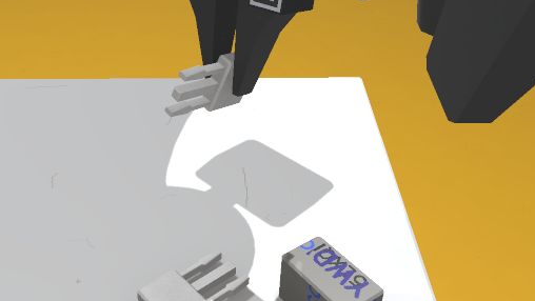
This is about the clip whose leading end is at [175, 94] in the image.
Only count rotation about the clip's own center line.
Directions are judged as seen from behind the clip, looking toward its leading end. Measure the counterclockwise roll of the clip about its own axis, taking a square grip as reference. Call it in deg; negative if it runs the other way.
19
